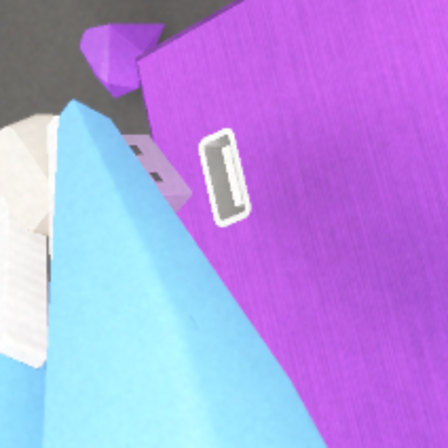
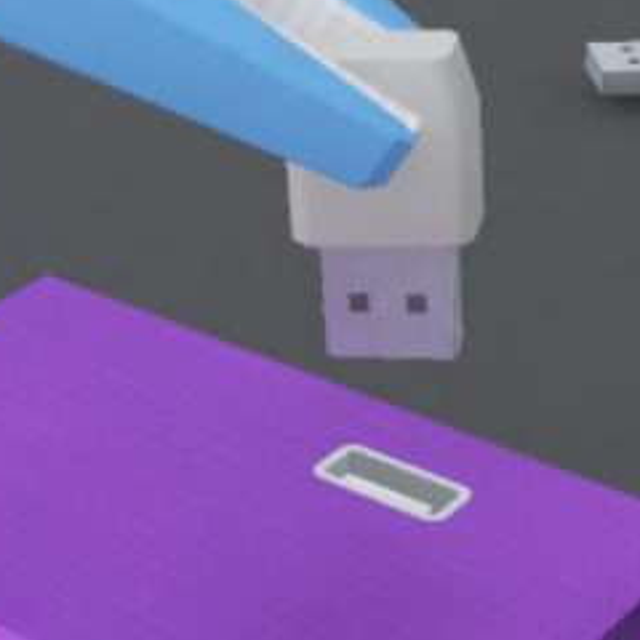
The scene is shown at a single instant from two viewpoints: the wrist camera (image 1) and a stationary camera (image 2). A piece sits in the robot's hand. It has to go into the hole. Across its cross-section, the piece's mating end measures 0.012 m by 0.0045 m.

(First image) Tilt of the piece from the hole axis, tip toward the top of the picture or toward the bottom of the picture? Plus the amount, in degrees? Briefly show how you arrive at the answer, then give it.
Tip at [162, 173]
20 mm back along its center line: [68, 176]
If it were straight, that would be at [63, 160]
The difference has a component of 15.0 px toward the bottom of the picture
At about 7.41 px/mm, that's 15.0 / 7.41 = 2.0 mm
Its back end leans asin(2.0 / 20) = 6° that way, so its tip points toward the top of the picture
So: up, 6°

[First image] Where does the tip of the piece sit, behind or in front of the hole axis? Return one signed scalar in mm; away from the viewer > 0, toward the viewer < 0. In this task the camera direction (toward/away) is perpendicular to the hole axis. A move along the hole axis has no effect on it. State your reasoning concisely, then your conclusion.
The first image: tip at [162, 173], hole at [224, 177]
The second image: tip at [395, 348], hole at [392, 482]
Let g be the gap along the axis, d the offset away from the first image's camera, and s the offset downward in the first image
s ≈ 0.6 mm
In the first image it looks 8.9 mm out along the axis: 0.63 g + 0.77 d = 8.9
In the second image it looks -0.6 mm across the axis (right is positive): 0.84 d - 0.55 s = -0.6
Solving: g = 14.5 mm, d = -0.3 mm
So: -0.3

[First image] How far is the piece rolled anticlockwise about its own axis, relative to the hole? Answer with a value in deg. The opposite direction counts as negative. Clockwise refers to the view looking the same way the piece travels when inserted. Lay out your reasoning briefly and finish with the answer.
Across its tip, its midline runs from [140, 144] to [185, 203]
Matched to the hole, that would run from [151, 135] to [174, 212]
So it's rolled about 24° anticlockwise
So: 24

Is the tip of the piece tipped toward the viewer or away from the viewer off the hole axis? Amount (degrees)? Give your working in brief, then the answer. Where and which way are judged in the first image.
If it were straight, the piece would be seen about 42° from end-on
It's seen about 39° from end-on
Its back end leans 42 - 39 = 3° toward the viewer, so its tip points away from the viewer
So: away, 3°

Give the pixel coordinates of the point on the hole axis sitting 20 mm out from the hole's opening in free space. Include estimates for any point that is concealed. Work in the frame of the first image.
[135, 165]

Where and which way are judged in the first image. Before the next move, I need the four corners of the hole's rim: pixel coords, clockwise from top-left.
[203, 145], [228, 133], [246, 210], [220, 221]

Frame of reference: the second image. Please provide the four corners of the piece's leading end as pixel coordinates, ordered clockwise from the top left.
[336, 336], [462, 339], [455, 361], [327, 357]

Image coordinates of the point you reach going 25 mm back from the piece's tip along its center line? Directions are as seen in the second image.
[381, 94]

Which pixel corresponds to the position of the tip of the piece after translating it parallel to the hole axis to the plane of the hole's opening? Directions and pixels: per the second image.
[386, 479]

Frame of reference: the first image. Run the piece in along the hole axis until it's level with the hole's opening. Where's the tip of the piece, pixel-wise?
[225, 181]
